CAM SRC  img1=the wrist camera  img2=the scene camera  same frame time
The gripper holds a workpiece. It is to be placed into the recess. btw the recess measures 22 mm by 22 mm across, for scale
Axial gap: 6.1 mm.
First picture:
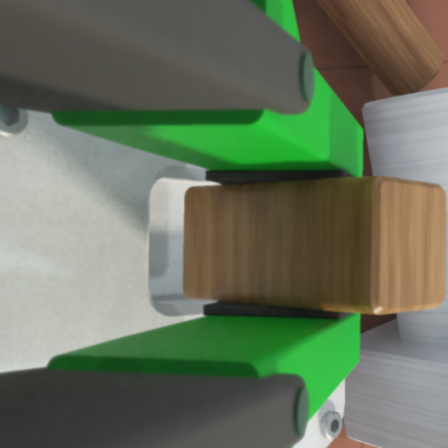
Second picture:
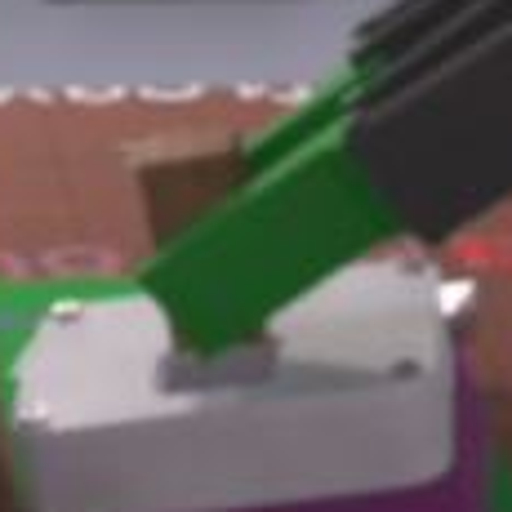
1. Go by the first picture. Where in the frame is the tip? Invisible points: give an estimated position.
(223, 243)
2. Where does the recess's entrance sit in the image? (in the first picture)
(207, 241)
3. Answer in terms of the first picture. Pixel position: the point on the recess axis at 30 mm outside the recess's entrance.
(336, 243)
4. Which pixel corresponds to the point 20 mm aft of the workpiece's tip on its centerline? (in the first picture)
(311, 244)
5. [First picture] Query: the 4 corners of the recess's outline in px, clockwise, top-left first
(157, 175), (253, 185), (251, 299), (154, 306)
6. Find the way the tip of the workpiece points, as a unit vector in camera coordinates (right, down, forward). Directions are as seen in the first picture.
[-0.81, -0.01, 0.58]
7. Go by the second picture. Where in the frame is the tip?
(222, 333)
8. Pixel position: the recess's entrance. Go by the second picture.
(219, 364)
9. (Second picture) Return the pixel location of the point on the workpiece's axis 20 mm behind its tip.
(204, 238)
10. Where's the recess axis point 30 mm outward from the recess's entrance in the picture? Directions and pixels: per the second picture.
(192, 220)
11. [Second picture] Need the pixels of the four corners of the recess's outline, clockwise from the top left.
(168, 350), (278, 336), (272, 378), (158, 393)
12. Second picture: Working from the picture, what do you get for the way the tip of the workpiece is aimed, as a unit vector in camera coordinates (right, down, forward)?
[0.20, 0.91, 0.36]
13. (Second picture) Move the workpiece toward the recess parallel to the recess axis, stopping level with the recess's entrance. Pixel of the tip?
(227, 362)
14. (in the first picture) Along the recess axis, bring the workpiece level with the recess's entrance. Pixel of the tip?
(199, 242)
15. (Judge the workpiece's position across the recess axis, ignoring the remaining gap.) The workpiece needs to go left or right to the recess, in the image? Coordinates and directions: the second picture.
Left
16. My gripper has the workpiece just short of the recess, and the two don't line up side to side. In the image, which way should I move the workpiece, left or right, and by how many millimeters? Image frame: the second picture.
Left, 1.7 mm
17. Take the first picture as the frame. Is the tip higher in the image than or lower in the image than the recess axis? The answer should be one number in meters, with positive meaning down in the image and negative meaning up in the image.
0.0002
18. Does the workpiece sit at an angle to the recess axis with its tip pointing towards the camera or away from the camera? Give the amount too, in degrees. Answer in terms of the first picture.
0°
